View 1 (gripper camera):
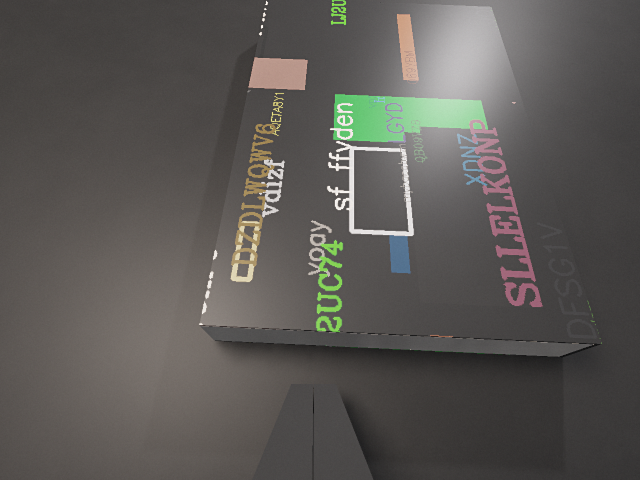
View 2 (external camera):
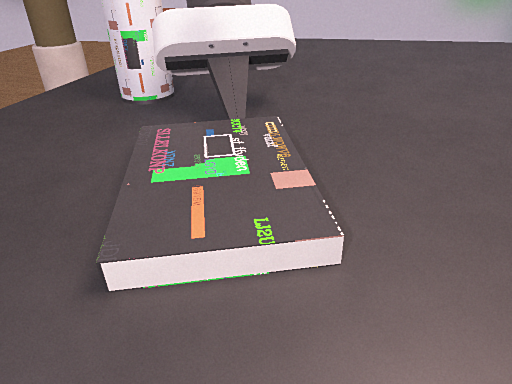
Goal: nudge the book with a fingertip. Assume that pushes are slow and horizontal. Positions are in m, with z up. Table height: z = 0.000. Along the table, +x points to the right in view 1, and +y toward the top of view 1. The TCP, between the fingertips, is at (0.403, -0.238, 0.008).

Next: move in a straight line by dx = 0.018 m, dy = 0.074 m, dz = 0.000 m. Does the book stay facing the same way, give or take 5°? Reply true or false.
true

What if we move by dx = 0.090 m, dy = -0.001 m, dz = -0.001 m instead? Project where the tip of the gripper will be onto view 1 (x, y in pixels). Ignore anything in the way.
(593, 399)
